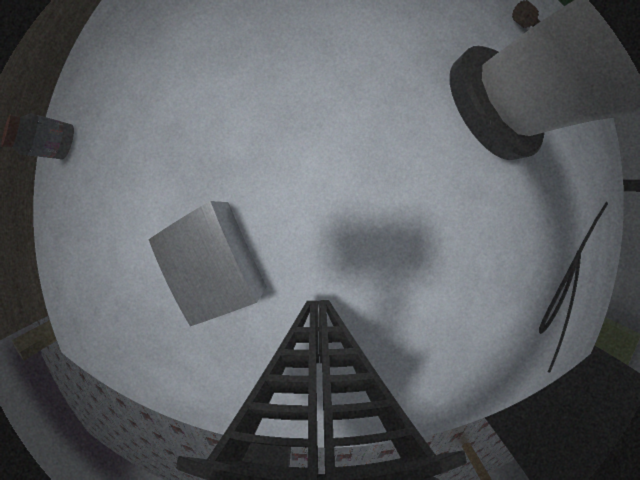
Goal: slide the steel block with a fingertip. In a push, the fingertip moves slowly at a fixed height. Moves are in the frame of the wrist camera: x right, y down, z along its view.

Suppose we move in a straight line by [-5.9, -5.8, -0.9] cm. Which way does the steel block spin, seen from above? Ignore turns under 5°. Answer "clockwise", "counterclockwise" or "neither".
counterclockwise

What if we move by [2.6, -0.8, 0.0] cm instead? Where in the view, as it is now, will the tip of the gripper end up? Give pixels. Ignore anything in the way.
[367, 286]

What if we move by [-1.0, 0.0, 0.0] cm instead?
[298, 303]

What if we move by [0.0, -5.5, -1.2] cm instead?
[317, 190]

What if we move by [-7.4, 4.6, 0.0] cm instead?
[201, 365]

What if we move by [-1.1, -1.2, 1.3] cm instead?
[299, 276]
